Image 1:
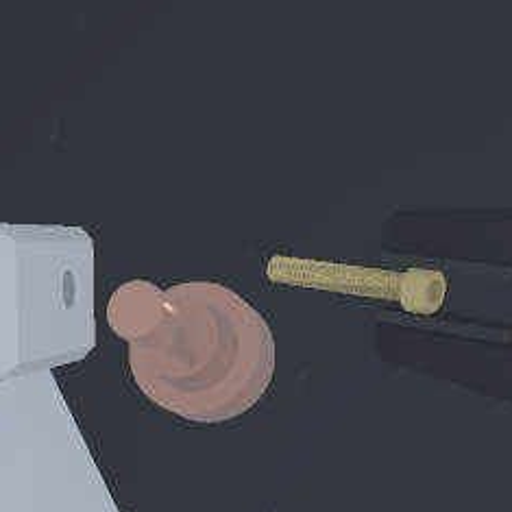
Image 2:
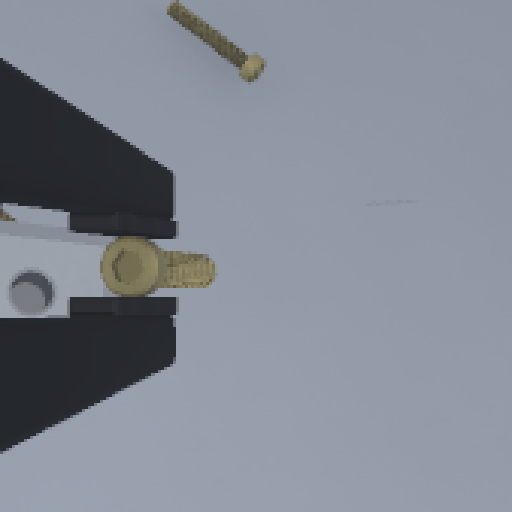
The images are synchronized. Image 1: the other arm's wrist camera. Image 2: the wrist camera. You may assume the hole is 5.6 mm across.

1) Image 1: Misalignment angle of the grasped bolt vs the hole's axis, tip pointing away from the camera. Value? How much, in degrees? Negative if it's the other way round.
26
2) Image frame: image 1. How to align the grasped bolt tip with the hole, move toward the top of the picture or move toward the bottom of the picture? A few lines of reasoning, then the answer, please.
Tip at [274, 268], hole at [71, 289]
Gap along the axis ≈ 25.6 mm
Pushed straight in, it lands at [112, 270]
Its miss has a component of 18.1 px toward the top of the picture
Scale that way ≈ 6.53 px/mm
Offset = 18.1 / 6.53 = 2.8 mm
Answer: Down
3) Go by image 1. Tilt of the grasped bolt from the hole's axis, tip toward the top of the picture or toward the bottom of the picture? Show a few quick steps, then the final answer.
Tip at [274, 268]
20 mm back along its center line: [396, 286]
If it were straight, that would be at [418, 266]
The difference has a component of 19.6 px toward the bottom of the picture
At about 7.22 px/mm, that's 19.6 / 7.22 = 2.7 mm
Its rear end leans asin(2.7 / 20) = 8° that way, so its tip points toward the top of the picture
Answer: Up
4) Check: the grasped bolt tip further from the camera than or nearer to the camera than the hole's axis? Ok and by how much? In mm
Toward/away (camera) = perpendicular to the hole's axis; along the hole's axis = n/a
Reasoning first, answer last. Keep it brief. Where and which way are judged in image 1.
Tip at [274, 268], hole at [71, 289]
Gap along the axis ≈ 25.6 mm
Pushed straight in, it lands at [112, 270]
Its miss has a component of 41.5 px further from the camera
Scale that way ≈ 2.28 px/mm
Offset = 41.5 / 2.28 = 18.2 mm
Answer: 18.2 mm further
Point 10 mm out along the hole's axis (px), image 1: [137, 289]
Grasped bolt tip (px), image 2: [201, 271]
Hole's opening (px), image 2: [31, 292]
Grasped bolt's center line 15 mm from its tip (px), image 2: [160, 268]
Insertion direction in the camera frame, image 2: [-0.14, 0.05, 0.99]
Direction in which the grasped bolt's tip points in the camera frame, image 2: [0.32, -0.03, 0.95]
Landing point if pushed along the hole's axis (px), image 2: [169, 290]
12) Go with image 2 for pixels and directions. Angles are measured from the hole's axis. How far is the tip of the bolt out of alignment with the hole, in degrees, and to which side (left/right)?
26 degrees, right
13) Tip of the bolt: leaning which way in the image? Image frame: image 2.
Right
